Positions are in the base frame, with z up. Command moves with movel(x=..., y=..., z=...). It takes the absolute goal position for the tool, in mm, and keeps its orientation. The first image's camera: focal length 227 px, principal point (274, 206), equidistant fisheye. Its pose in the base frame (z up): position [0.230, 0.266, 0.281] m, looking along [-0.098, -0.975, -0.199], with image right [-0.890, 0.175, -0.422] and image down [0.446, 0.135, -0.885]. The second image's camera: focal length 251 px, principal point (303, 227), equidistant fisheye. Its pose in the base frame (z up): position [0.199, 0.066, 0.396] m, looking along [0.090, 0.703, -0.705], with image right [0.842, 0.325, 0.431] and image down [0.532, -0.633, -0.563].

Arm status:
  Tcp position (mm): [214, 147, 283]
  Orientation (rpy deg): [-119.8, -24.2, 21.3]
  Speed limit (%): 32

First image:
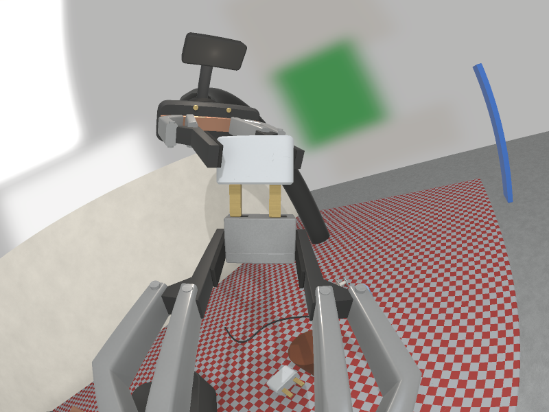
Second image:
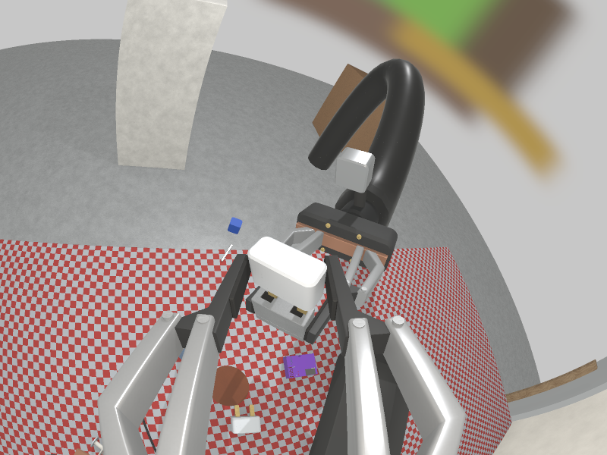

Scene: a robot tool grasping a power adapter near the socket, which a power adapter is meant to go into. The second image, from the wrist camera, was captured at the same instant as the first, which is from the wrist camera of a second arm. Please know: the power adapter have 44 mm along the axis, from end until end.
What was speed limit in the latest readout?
32%
